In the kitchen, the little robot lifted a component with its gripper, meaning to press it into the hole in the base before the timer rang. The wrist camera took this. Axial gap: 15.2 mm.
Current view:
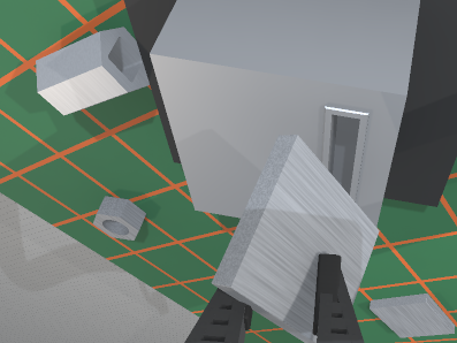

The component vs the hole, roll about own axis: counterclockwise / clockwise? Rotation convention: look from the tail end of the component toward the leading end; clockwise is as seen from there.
Counterclockwise

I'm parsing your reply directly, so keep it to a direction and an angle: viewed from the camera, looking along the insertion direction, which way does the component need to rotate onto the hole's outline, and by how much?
clockwise 31°

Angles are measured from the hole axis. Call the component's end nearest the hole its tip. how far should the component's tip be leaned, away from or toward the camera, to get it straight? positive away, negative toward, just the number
+12°

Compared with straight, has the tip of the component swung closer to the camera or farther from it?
closer

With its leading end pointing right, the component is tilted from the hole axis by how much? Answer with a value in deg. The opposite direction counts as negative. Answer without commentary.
+9

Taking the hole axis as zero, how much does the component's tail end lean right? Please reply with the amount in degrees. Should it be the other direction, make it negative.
-9

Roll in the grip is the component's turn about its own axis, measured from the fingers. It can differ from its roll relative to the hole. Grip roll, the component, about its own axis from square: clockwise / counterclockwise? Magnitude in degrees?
Counterclockwise, 34°

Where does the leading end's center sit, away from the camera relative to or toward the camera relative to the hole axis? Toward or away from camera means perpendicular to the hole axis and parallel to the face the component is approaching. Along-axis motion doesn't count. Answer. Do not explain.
Toward

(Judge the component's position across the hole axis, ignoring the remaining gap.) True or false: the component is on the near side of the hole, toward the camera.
True
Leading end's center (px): (334, 187)
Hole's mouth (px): (339, 174)
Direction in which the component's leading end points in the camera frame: [0.34, -0.89, 0.30]
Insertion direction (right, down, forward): [0.17, -0.85, 0.49]
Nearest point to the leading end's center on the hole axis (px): (332, 211)
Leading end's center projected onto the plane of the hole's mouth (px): (342, 150)
